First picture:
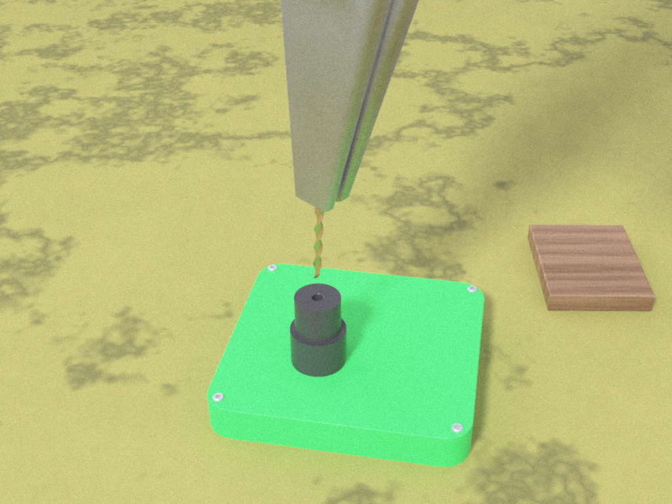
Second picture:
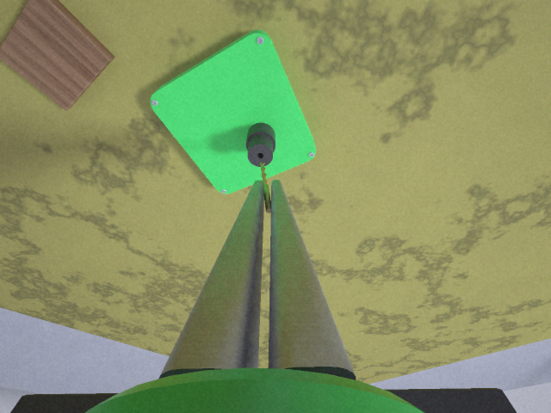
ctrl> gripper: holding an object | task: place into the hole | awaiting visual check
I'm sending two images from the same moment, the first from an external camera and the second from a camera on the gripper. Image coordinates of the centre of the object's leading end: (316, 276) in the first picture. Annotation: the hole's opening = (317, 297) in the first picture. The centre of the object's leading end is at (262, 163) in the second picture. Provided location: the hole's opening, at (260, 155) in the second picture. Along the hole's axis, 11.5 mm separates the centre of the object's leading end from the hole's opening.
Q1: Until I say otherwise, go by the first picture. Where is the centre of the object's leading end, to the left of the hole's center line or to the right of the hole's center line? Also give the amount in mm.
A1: 0.2 mm left

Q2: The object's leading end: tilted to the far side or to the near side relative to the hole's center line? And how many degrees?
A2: 8° to the far side

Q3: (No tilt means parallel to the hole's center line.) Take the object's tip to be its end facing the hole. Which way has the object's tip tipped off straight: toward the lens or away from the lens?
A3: Away from the lens, by 8°.

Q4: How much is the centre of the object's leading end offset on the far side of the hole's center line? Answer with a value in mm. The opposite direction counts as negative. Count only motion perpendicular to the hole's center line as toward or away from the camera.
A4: -2.3

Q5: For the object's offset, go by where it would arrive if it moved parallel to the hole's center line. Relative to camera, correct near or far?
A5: Far

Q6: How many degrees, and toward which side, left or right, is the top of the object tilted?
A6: 2 degrees, right

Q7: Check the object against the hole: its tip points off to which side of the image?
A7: Left
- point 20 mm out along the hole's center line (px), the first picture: (316, 253)
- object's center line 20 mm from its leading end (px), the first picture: (318, 235)
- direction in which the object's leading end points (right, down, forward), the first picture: [-0.04, 0.74, 0.67]
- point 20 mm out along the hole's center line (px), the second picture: (259, 171)
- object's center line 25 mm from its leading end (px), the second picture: (265, 181)
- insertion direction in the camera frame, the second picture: [0.00, -0.66, 0.75]
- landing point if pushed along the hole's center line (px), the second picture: (262, 154)
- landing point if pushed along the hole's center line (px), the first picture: (317, 300)

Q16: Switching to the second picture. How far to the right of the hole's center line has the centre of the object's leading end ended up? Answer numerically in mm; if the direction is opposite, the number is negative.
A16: 1.8

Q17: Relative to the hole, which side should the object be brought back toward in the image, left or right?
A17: Left
